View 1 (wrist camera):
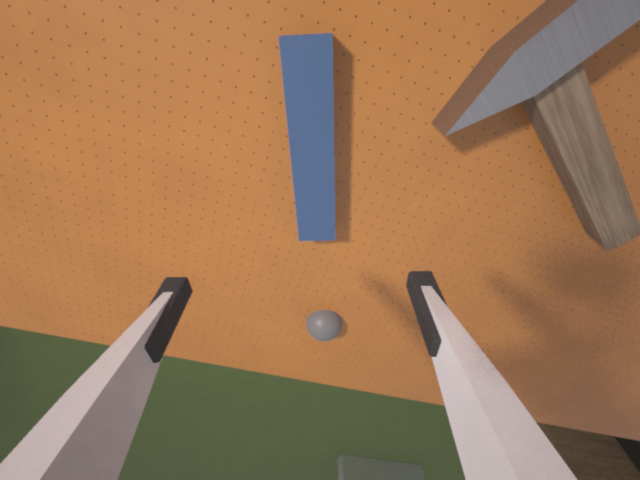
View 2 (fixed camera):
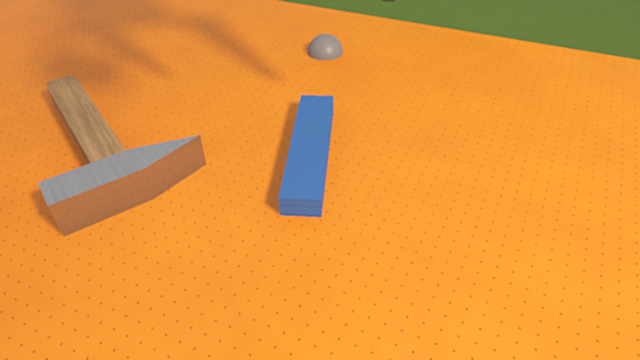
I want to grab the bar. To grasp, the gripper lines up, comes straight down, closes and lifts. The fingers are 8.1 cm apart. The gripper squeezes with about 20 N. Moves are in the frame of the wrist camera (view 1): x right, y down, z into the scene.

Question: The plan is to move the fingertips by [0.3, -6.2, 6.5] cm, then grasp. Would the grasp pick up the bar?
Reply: No.

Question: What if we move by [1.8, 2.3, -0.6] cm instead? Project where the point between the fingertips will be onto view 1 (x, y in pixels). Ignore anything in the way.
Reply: [347, 350]

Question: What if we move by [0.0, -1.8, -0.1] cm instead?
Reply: [298, 233]
